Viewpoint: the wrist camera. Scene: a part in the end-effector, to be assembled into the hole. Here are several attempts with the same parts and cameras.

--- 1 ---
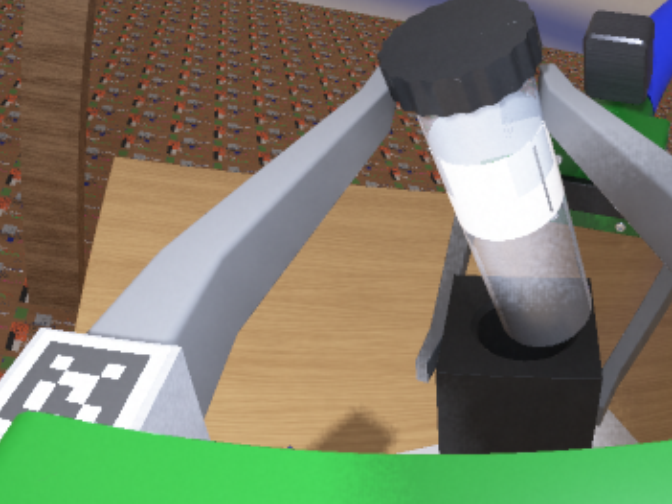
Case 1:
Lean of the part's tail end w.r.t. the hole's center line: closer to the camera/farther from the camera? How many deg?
closer, 17°

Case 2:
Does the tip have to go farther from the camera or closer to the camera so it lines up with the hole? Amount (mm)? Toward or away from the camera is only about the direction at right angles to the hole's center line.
farther, 1.1 mm

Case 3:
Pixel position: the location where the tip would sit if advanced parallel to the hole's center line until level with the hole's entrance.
(545, 328)

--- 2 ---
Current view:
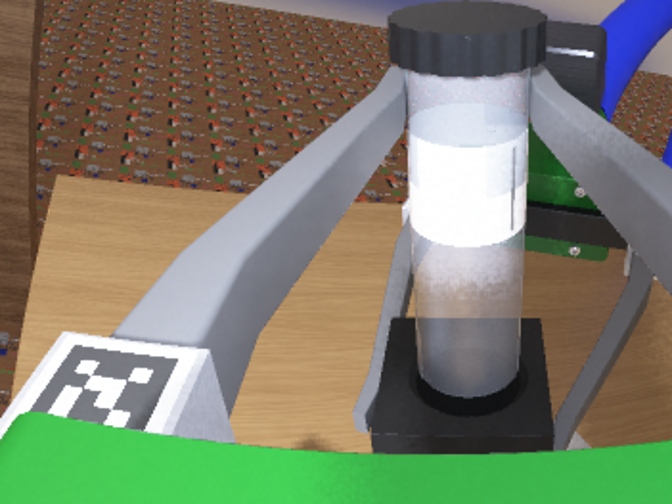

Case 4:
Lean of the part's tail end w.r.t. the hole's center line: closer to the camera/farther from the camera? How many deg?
0°

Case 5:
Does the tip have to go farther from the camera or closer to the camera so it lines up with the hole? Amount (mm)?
0.0 mm

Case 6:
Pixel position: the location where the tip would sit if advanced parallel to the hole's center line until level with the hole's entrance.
(468, 375)

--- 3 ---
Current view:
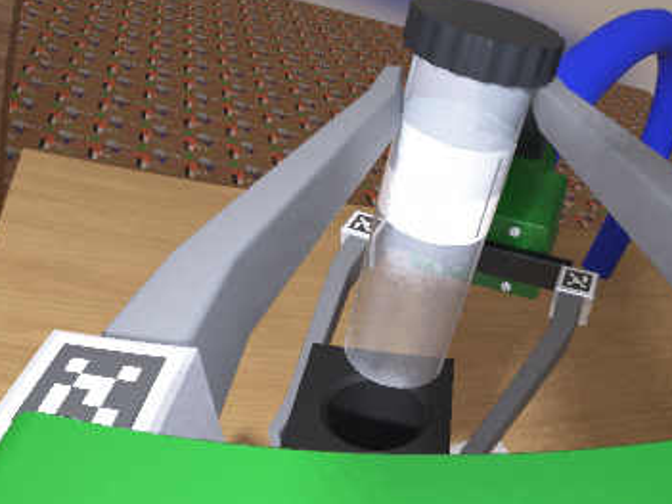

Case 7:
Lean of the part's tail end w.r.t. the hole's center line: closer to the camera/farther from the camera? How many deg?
closer, 1°

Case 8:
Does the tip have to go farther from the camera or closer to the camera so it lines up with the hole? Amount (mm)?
closer, 0.7 mm

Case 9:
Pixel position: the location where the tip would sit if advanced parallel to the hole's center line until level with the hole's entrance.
(390, 408)
